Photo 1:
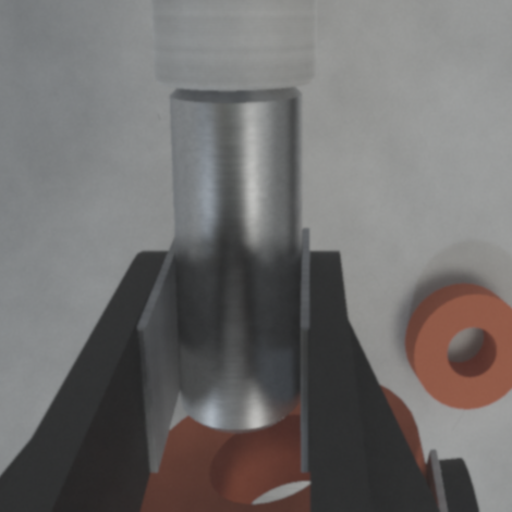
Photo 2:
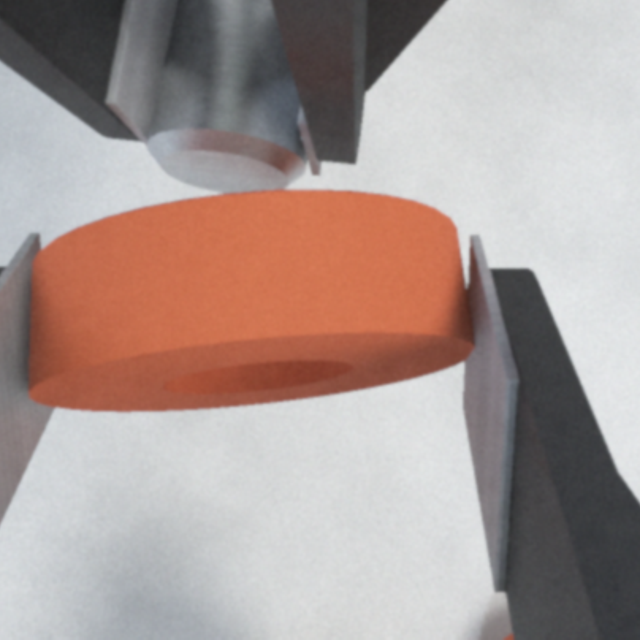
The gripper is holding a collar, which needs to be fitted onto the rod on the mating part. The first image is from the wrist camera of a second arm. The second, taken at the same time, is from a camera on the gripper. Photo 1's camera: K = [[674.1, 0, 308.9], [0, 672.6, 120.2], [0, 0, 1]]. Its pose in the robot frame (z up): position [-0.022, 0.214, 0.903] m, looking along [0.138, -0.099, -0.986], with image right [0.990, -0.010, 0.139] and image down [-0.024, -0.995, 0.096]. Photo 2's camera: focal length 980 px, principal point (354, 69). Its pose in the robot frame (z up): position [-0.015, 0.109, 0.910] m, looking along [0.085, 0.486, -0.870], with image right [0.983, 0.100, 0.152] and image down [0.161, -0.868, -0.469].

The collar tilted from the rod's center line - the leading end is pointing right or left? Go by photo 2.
left

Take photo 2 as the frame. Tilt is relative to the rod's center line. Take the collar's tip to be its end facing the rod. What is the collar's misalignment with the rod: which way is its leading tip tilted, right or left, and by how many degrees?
Left, 13 degrees
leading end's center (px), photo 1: (272, 455)
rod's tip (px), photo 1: (242, 402)
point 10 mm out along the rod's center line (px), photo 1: (243, 456)
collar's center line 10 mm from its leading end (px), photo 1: (285, 505)
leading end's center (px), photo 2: (250, 256)
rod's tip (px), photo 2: (224, 174)
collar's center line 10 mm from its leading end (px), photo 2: (256, 339)
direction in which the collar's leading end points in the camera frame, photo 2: [-0.11, -0.90, 0.42]
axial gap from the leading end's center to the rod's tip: 10 mm
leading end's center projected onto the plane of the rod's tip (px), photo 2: (263, 179)
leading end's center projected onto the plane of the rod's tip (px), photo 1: (271, 401)

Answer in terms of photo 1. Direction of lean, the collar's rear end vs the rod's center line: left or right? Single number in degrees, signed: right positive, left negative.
+13
